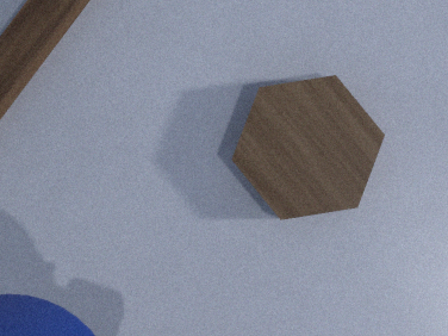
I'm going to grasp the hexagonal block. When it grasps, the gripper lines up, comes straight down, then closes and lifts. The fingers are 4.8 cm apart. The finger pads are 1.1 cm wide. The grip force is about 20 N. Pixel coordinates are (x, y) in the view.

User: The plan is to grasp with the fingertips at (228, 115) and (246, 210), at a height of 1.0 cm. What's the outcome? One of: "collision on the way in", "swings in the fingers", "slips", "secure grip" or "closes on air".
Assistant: slips
